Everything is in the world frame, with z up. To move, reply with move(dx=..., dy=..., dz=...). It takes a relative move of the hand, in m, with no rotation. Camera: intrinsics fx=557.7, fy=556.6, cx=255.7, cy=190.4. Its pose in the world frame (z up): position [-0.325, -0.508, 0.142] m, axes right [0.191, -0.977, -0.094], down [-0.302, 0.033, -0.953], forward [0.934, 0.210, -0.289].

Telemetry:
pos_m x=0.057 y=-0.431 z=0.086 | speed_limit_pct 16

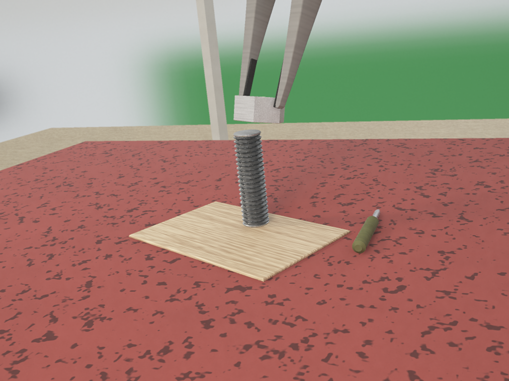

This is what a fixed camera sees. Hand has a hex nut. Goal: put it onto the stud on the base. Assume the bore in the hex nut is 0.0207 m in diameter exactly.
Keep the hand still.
move(dx=0.000, dy=0.000, dz=0.000)
